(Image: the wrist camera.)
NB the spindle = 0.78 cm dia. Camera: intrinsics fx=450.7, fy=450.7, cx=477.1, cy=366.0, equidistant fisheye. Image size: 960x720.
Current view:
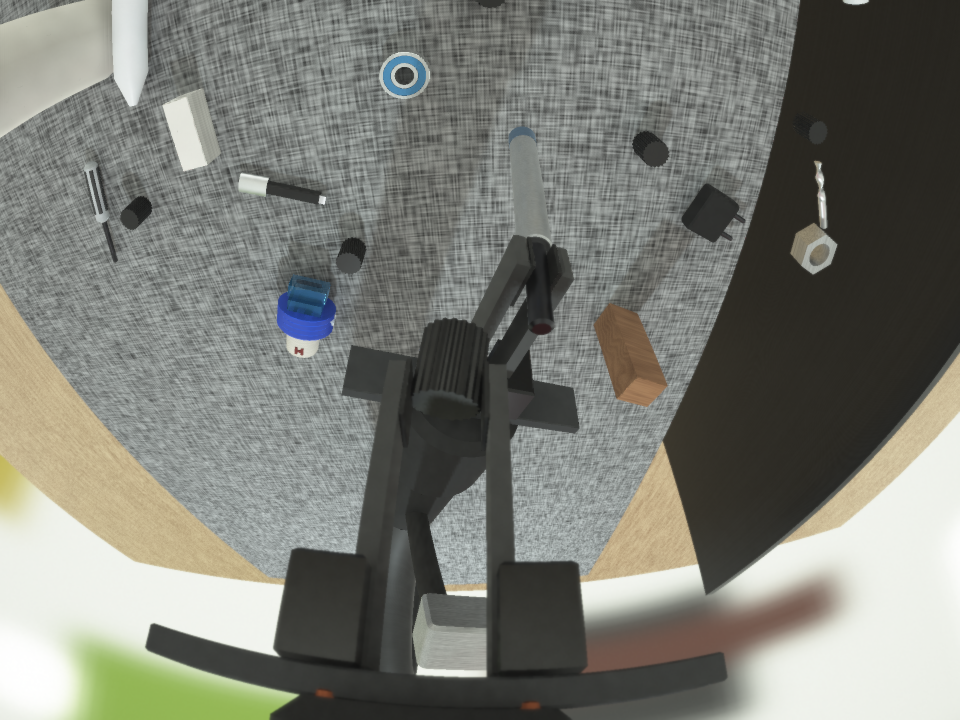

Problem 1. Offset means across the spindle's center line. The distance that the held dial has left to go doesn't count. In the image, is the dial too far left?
Yes
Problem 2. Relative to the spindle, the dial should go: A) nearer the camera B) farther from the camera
A
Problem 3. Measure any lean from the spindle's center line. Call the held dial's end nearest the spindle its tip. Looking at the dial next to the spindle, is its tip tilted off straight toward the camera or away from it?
Its tip is tilted off toward the camera.
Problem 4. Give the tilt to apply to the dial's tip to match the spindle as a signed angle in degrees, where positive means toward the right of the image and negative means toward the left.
-6°
